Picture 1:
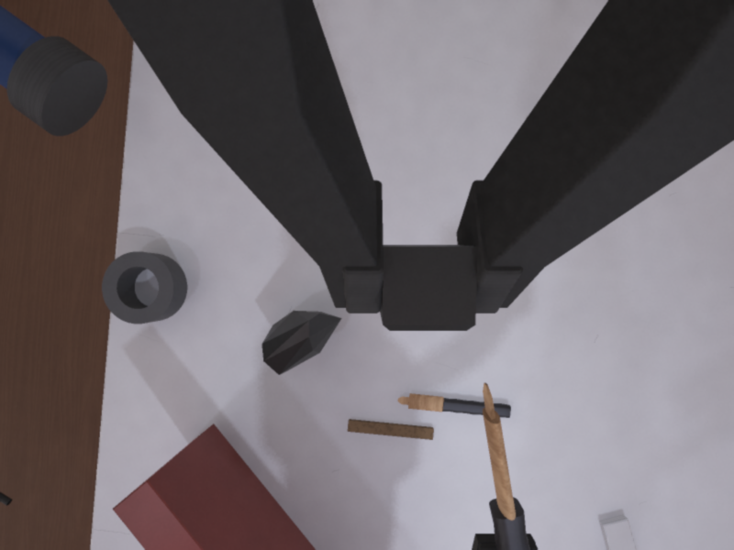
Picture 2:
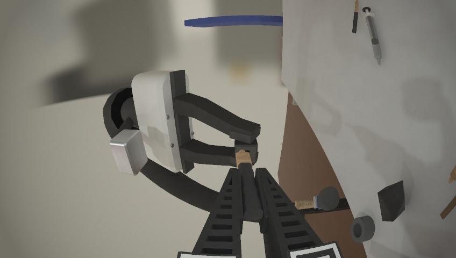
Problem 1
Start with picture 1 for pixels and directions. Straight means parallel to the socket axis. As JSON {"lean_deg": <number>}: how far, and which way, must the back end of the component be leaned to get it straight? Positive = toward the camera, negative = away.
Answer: {"lean_deg": 3}
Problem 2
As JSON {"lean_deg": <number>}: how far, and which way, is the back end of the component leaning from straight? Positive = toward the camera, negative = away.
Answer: {"lean_deg": -3}
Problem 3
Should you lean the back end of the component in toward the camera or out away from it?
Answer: toward
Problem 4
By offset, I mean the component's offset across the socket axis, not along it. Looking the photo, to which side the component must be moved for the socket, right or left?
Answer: Left
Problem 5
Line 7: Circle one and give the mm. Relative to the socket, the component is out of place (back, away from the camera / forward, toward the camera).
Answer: Forward, toward the camera, 3.3 mm
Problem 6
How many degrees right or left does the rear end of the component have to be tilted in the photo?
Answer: 10° left.
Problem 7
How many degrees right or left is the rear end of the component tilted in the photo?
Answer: 10° right.
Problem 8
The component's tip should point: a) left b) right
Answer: b
